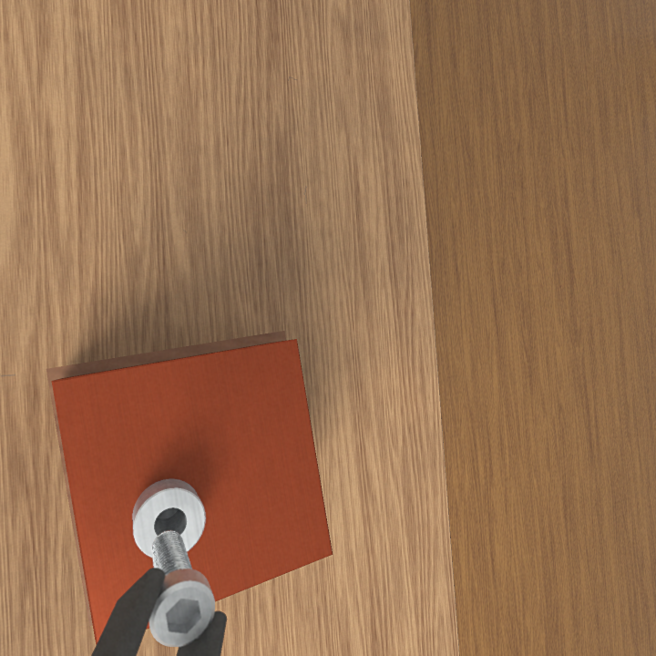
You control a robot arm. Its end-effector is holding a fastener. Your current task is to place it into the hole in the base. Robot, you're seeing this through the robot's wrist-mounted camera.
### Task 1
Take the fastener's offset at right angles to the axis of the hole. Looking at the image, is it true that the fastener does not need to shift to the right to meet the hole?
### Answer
No

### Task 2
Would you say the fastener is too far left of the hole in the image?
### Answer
Yes

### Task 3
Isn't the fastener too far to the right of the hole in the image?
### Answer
No

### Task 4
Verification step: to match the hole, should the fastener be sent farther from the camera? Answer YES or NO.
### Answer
NO

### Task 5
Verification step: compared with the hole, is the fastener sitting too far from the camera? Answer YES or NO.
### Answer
YES

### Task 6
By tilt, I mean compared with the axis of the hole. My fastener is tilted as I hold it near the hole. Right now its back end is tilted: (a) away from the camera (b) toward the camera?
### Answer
a

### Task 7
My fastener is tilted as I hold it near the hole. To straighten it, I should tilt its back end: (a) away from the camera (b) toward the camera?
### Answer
b

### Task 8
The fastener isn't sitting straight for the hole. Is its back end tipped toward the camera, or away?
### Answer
Away
